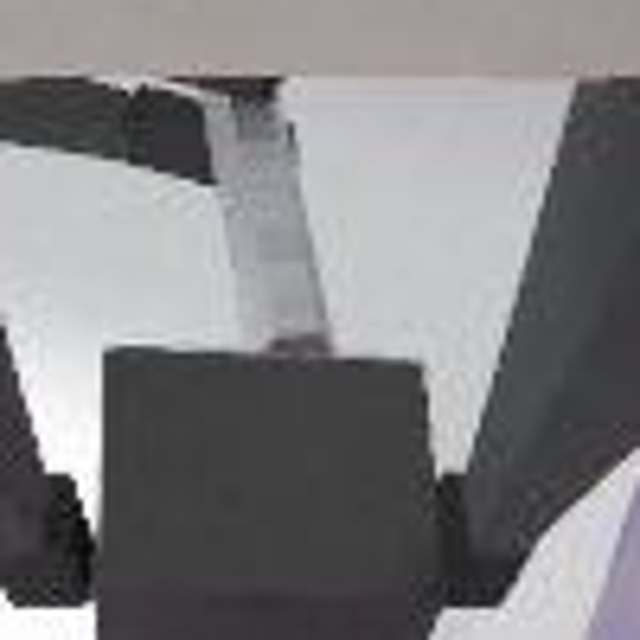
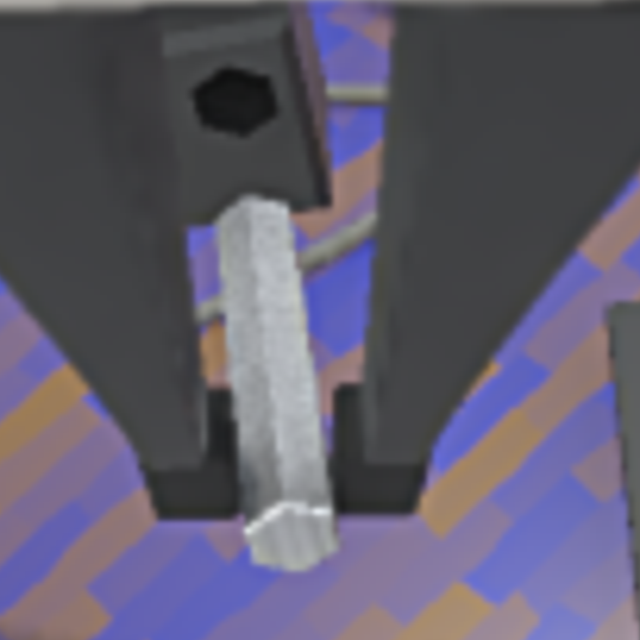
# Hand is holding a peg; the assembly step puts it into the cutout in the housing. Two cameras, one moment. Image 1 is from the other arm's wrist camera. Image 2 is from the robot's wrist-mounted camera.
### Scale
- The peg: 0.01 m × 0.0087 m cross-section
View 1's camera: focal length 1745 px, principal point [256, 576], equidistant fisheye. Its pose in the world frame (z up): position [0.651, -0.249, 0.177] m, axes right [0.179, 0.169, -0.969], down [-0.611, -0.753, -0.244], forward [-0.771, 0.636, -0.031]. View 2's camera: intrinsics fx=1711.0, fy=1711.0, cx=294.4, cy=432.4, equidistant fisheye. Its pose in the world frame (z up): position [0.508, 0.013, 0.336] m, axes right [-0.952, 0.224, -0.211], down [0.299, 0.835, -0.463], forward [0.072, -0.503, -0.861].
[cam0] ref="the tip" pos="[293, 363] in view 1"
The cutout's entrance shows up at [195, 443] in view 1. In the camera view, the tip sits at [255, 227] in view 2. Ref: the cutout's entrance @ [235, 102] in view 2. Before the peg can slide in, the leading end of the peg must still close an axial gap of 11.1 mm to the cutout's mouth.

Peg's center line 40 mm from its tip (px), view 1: [245, 120]
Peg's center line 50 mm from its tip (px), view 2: [291, 519]
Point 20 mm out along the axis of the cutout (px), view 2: [234, 209]
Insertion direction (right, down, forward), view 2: [-0.02, -0.74, 0.67]
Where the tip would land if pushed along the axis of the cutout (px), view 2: [254, 169]
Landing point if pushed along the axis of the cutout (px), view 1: [297, 449]
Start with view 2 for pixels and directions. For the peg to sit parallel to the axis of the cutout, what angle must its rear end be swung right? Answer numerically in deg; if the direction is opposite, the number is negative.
-4
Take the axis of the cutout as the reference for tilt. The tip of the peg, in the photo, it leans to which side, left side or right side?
left
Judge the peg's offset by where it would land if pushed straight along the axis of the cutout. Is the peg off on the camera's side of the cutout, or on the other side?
the other side
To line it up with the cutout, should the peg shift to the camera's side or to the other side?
the camera's side
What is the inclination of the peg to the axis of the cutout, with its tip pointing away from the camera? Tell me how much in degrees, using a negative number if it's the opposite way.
+6
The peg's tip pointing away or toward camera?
away
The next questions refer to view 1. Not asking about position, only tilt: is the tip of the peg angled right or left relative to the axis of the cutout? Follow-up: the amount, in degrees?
Right, 6 deg
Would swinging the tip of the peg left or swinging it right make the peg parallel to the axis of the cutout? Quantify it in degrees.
Left, 6 deg
